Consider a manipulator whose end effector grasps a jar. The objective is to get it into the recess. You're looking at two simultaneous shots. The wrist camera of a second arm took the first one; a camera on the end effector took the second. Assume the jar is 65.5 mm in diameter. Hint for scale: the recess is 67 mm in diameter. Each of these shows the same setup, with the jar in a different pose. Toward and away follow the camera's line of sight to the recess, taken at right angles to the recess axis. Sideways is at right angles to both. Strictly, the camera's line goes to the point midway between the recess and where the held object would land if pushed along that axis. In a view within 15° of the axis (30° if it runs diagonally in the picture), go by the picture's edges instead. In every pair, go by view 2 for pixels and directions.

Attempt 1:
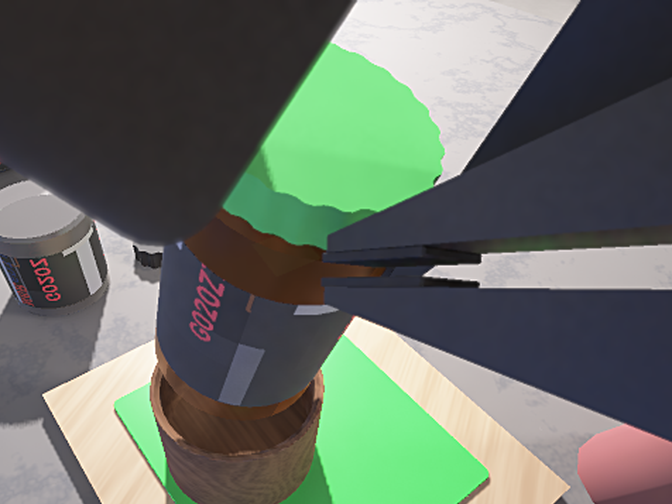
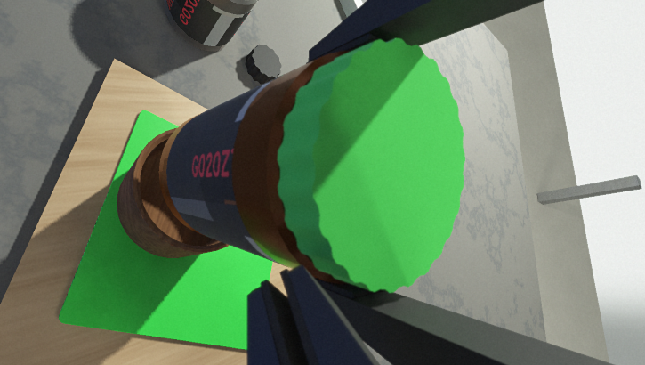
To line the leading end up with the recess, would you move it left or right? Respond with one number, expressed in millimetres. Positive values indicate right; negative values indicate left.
-3

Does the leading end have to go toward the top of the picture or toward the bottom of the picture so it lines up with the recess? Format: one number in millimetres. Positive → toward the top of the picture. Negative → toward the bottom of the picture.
-2
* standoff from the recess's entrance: 19 mm

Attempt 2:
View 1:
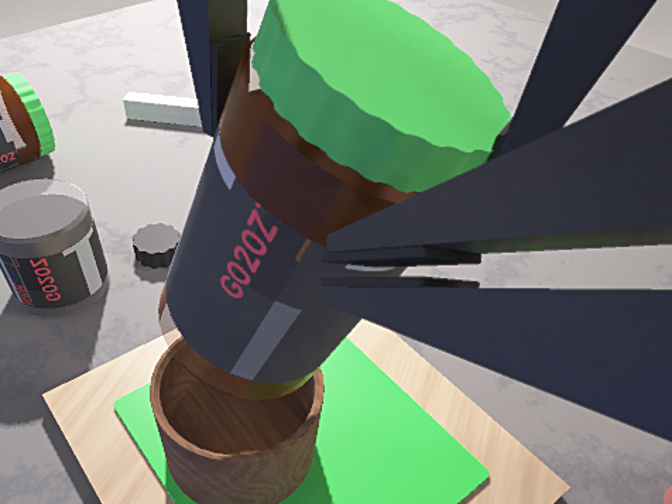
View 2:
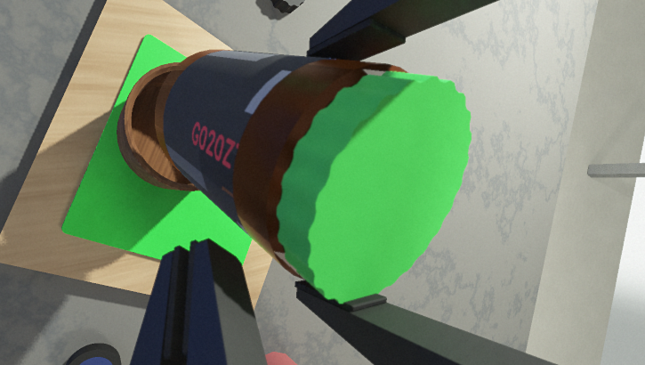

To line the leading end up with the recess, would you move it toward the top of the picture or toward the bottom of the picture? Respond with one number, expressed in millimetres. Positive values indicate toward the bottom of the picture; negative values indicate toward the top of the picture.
-3

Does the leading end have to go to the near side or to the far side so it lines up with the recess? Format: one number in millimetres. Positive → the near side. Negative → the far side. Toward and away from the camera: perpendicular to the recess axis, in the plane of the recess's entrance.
4
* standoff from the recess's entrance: 33 mm

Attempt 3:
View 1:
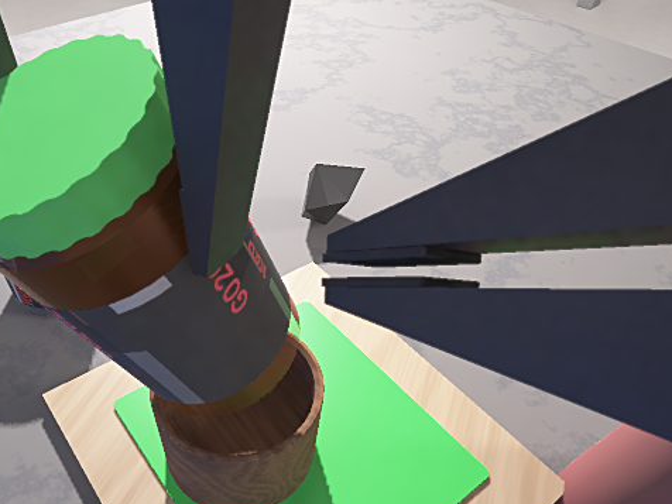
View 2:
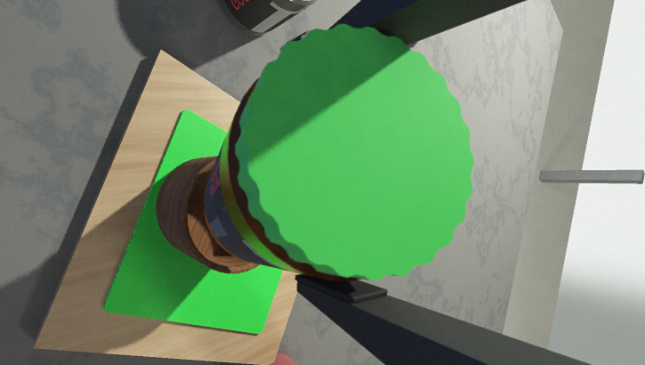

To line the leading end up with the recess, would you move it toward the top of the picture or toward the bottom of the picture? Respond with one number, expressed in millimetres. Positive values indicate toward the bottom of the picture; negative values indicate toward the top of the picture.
8

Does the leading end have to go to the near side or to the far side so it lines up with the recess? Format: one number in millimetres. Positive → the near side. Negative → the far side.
1
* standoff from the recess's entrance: 20 mm

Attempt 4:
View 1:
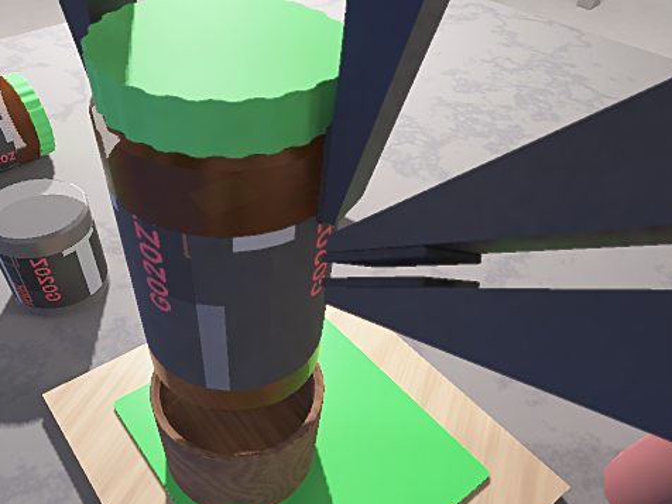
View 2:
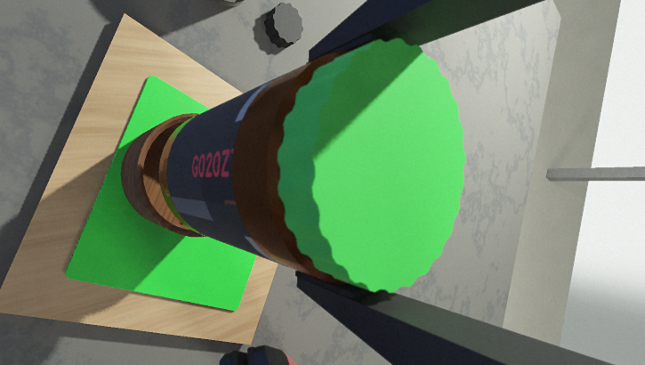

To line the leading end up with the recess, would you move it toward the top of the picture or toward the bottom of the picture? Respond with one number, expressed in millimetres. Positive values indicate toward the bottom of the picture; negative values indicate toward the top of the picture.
0

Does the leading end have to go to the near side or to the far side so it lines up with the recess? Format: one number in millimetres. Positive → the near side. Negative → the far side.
0
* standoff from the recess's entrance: 26 mm

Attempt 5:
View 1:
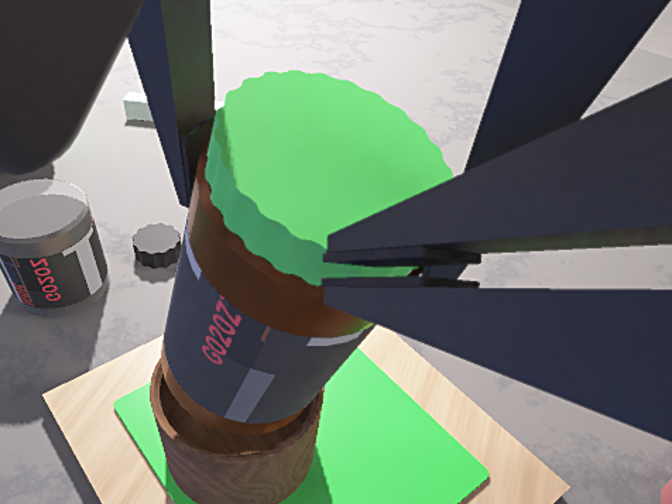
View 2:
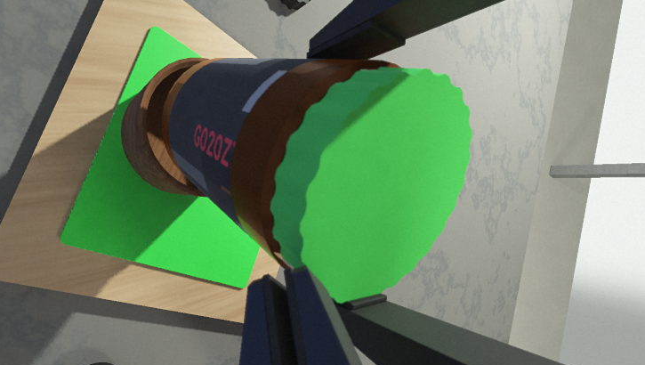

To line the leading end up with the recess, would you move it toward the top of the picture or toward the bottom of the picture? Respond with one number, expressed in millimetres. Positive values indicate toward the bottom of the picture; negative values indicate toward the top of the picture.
-1

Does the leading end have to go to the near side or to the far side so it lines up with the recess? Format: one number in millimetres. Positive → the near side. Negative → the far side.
2
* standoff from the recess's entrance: 12 mm
